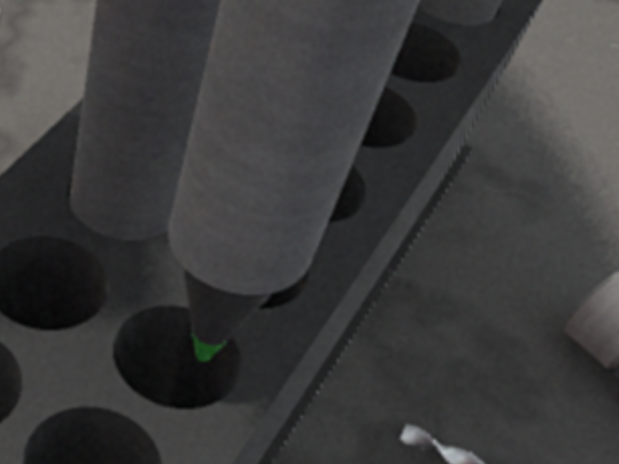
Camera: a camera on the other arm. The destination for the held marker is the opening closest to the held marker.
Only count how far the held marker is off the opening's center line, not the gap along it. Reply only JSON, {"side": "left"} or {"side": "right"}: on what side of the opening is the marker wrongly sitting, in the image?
{"side": "right"}
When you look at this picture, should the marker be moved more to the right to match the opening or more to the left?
left
